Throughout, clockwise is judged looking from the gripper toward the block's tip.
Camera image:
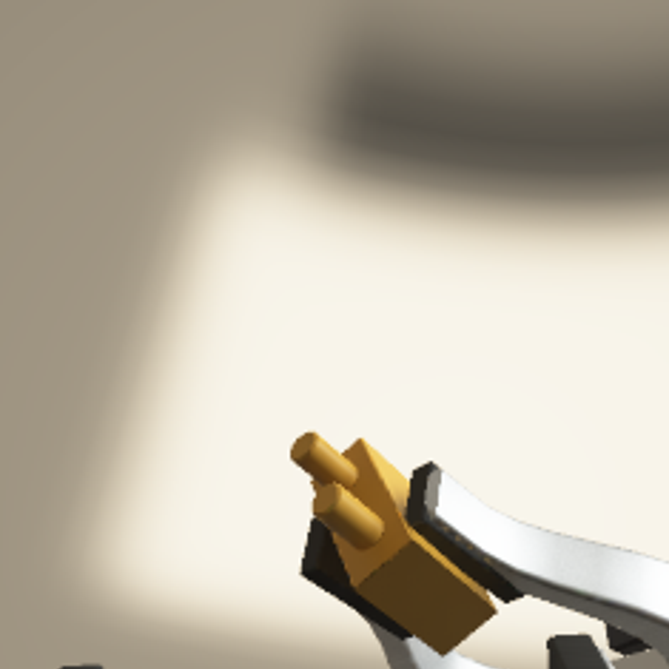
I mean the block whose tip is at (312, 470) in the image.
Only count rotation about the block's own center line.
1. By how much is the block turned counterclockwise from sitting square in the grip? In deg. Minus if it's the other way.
-30
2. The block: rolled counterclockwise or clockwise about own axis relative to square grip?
Clockwise
